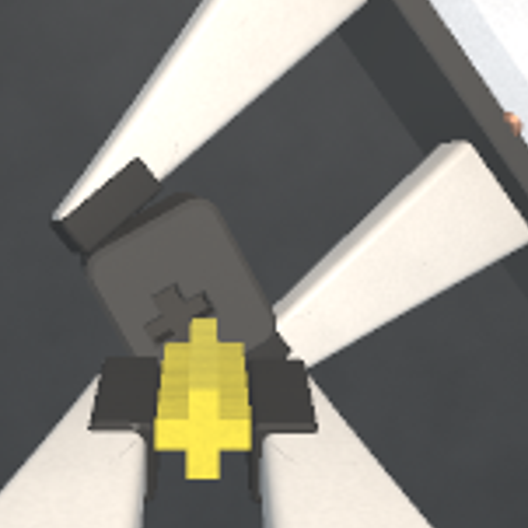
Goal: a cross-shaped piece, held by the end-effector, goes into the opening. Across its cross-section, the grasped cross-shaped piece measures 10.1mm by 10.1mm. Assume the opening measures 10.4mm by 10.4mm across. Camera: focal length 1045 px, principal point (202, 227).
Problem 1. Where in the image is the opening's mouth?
(180, 319)
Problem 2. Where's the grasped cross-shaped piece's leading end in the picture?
(204, 354)
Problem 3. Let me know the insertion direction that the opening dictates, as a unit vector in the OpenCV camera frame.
[-0.17, -0.11, 0.98]
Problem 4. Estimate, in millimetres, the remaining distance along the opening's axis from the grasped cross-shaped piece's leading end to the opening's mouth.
Unclear from nearly end-on: about 20 to 37 mm. A look from the side would help.
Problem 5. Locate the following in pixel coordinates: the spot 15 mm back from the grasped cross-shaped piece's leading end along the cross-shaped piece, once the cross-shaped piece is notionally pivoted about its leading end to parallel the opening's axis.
(225, 383)
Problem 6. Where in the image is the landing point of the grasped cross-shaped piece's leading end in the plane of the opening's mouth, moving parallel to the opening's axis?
(173, 312)
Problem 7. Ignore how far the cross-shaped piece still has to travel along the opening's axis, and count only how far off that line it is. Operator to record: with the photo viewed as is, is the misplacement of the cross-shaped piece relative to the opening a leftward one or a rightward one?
Leftward
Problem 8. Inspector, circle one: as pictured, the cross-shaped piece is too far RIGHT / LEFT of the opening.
Left
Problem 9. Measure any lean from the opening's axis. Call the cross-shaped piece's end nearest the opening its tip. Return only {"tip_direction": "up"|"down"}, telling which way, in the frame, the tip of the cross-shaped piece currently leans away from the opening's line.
{"tip_direction": "up"}
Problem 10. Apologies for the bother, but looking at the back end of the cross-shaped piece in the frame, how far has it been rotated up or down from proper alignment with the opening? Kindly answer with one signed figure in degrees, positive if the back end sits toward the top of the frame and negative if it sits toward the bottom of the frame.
-6°
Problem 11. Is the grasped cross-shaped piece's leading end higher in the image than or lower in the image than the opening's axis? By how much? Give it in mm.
1 mm higher
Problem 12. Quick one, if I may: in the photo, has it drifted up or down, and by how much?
Up, 1 mm
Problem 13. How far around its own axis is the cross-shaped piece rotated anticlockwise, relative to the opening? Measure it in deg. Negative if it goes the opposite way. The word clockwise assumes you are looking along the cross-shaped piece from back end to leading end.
-29
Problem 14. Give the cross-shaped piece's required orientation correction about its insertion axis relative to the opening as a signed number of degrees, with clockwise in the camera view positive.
-29°
